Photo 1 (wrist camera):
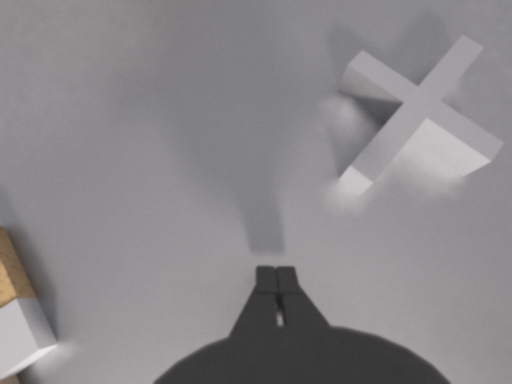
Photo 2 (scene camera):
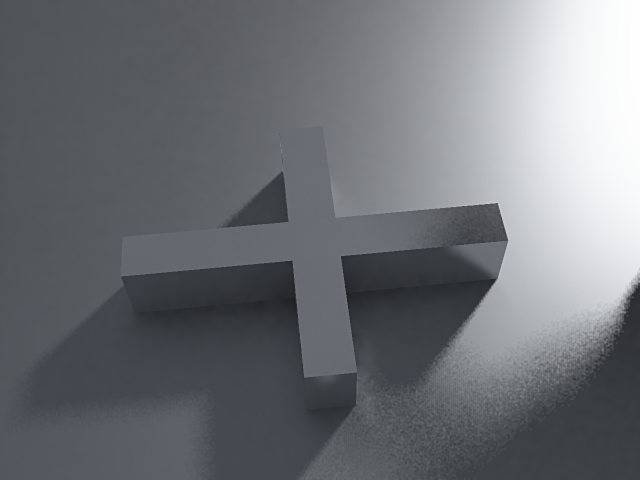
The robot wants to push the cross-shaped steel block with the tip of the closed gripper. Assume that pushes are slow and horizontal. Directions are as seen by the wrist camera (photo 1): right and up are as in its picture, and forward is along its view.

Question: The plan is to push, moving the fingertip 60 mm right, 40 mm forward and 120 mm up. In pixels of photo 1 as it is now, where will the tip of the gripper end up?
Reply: (368, 62)

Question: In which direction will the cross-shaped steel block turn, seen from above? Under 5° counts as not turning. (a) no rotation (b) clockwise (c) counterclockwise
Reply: b

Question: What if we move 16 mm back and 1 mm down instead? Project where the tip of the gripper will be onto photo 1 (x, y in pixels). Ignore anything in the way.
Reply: (277, 289)

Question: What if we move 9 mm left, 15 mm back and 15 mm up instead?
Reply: (255, 251)
